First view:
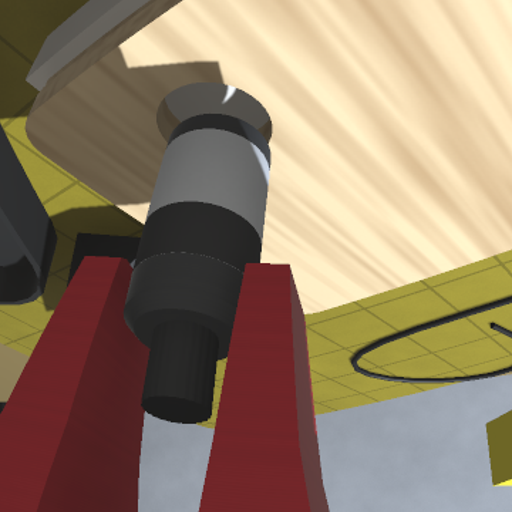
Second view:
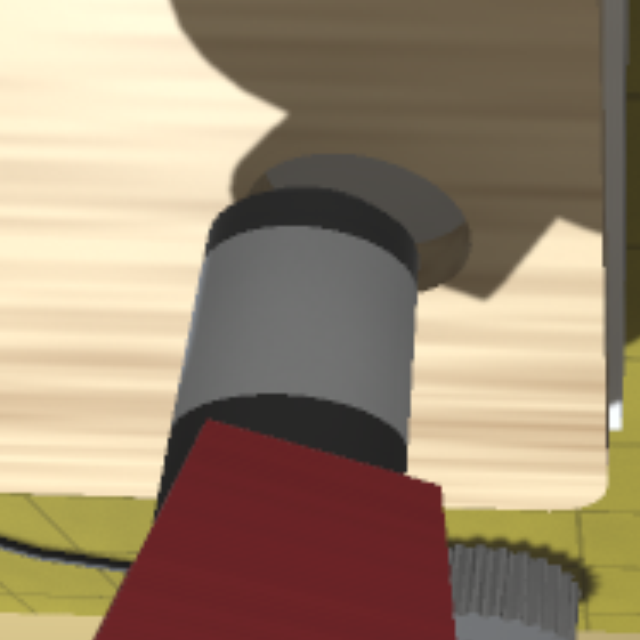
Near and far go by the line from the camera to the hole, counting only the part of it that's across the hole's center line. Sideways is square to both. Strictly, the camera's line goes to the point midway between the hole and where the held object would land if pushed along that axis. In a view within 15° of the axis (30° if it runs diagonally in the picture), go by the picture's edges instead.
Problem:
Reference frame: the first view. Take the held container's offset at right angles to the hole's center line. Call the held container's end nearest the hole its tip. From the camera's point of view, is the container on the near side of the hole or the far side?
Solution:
The far side.
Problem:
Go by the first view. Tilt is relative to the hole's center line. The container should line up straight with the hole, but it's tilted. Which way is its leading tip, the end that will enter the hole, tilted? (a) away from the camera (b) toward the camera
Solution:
a
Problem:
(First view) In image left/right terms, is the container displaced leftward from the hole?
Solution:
No
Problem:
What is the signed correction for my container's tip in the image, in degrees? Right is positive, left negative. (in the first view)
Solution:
-2°
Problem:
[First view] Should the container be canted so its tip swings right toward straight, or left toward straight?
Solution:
Left
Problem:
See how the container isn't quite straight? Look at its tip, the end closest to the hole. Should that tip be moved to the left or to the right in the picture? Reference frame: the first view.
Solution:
Left
